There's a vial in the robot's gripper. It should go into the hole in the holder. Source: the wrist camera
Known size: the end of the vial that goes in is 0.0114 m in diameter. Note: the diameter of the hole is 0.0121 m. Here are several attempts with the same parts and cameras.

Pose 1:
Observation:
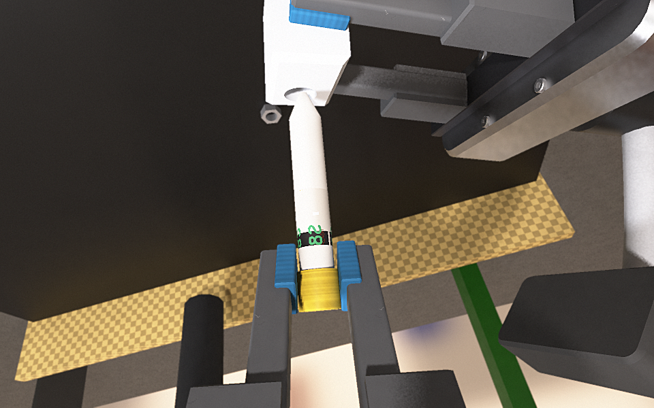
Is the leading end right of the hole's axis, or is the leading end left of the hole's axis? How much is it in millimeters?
Right, 1.0 mm
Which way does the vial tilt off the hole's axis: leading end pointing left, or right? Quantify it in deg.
Left, 2°
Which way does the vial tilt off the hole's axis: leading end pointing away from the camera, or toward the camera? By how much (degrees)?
Away, 5°
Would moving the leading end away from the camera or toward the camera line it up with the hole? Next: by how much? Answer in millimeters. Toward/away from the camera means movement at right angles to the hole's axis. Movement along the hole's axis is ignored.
Away, 1.4 mm
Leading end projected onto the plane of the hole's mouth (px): [303, 93]
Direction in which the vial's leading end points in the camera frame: [-0.09, -0.96, 0.26]

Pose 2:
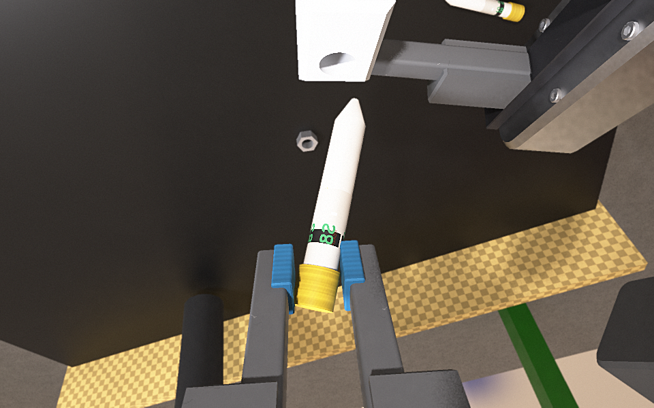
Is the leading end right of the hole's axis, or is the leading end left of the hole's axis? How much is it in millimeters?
Right, 4.9 mm
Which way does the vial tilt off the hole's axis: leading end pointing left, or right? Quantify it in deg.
Right, 15°
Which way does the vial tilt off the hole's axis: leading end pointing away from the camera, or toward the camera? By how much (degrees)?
Away, 3°
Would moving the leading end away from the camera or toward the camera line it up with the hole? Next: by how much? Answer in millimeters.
Toward, 22.2 mm
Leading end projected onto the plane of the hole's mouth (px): [354, 99]
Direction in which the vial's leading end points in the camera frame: [0.20, -0.93, 0.31]

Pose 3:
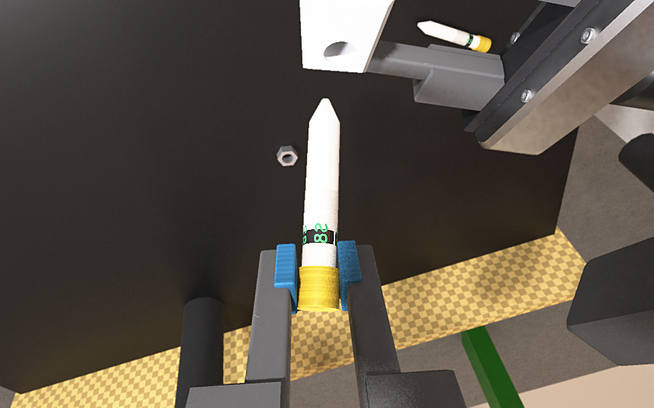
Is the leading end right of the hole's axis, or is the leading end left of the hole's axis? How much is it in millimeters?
Left, 6.8 mm
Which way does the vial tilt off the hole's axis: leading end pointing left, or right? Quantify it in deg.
Right, 5°
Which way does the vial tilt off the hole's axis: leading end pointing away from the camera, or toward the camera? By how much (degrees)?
Toward, 1°
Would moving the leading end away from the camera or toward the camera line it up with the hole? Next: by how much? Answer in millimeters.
Toward, 11.7 mm
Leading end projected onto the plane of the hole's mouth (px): [323, 76]
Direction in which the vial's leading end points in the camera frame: [0.03, -0.94, 0.35]

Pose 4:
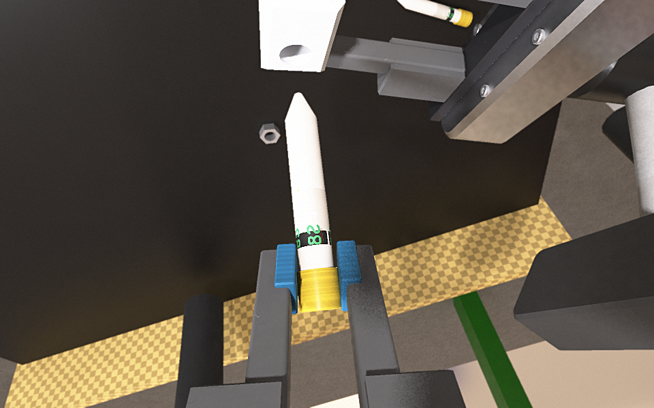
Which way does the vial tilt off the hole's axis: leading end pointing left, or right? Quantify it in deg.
Left, 2°
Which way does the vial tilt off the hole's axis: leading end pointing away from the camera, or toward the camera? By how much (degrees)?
Toward, 1°
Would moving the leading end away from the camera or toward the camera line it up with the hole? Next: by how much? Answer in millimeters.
Toward, 5.0 mm
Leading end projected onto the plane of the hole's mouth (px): [296, 63]
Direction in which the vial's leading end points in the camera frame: [-0.11, -0.96, 0.27]
